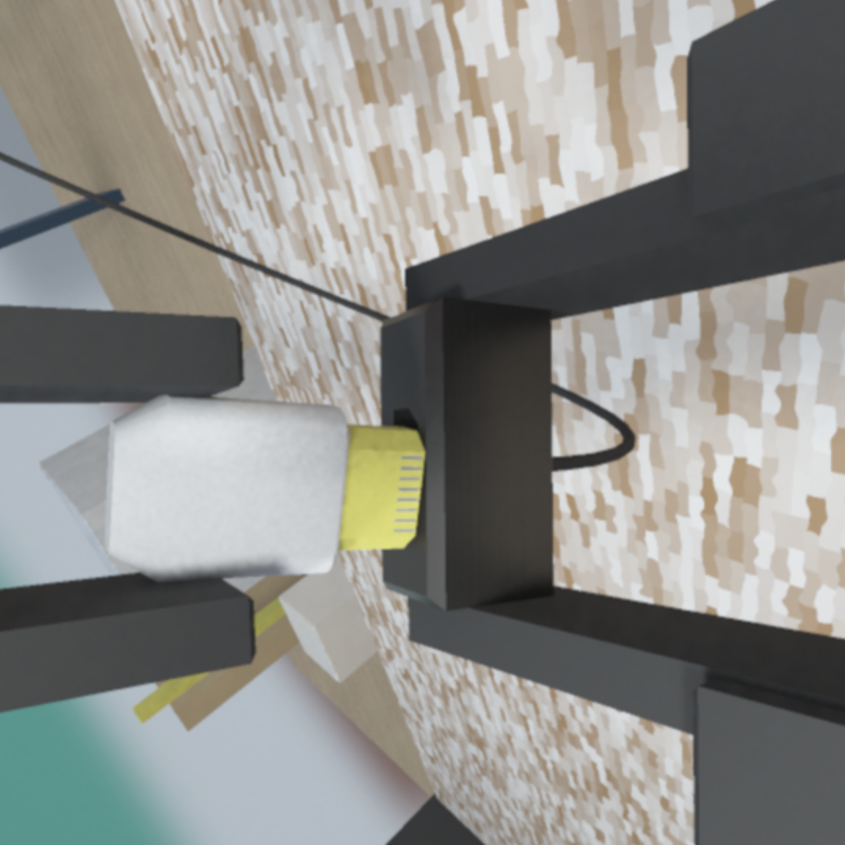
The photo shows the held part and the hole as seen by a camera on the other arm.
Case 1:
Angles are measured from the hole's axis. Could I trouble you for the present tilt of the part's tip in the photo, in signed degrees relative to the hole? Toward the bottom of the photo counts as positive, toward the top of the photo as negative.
+2°
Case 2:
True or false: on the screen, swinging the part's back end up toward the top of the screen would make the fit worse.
True
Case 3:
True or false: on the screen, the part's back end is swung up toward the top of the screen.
True
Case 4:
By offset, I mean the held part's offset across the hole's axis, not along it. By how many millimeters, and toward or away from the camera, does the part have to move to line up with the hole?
1.4 mm away from the camera.
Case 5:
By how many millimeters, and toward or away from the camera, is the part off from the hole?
1.4 mm toward the camera.
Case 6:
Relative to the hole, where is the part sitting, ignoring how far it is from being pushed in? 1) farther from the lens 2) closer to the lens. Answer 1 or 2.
2
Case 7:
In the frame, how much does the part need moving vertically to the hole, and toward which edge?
3.2 mm, toward the top edge
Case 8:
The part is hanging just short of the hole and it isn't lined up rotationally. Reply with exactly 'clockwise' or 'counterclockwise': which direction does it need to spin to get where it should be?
counterclockwise
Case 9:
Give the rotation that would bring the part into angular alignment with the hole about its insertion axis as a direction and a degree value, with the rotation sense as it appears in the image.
anticlockwise 10 deg
